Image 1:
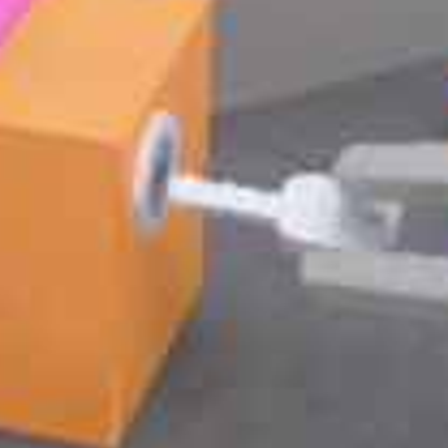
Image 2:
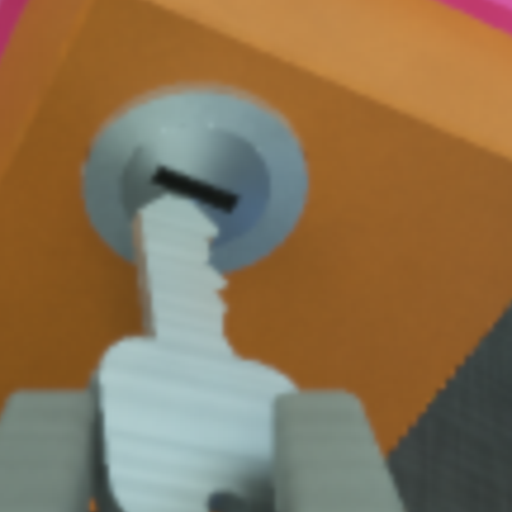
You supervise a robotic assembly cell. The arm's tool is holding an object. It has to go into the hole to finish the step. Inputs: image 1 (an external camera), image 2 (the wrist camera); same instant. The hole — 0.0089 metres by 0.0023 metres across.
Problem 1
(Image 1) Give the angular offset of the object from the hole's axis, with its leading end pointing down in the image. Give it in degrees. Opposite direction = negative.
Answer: -1
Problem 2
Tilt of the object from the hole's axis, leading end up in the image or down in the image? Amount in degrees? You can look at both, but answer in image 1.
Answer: Up, 1 degree
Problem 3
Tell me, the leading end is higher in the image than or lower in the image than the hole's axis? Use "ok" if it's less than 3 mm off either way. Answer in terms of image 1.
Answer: ok
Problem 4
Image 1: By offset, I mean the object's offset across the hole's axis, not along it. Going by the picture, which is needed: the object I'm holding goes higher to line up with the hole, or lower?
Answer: higher
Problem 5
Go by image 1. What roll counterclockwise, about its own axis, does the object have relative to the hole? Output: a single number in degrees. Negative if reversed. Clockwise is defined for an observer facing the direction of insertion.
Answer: 2
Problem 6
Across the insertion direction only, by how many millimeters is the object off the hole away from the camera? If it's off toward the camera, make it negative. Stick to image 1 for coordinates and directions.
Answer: -0.9 mm
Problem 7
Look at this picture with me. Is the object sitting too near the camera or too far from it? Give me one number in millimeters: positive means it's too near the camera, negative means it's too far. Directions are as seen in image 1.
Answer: +0.9 mm
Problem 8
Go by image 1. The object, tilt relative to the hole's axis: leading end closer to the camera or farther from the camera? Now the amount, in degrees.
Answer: Closer, 10 degrees
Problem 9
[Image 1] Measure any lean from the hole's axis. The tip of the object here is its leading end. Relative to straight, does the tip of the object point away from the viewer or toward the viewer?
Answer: toward
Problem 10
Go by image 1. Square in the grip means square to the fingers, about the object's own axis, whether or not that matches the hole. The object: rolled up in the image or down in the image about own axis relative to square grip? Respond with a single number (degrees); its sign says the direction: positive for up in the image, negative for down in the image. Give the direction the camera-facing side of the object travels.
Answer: 26
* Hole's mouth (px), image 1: [159, 174]
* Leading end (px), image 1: [169, 187]
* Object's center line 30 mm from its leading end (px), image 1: [340, 220]
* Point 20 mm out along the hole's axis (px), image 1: [271, 194]
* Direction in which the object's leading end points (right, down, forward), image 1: [-0.98, -0.19, 0.09]
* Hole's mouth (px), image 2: [195, 189]
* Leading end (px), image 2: [174, 205]
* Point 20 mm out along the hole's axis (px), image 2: [204, 322]
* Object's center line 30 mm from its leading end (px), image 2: [212, 462]
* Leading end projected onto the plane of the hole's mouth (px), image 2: [173, 191]
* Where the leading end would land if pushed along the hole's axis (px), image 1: [156, 185]
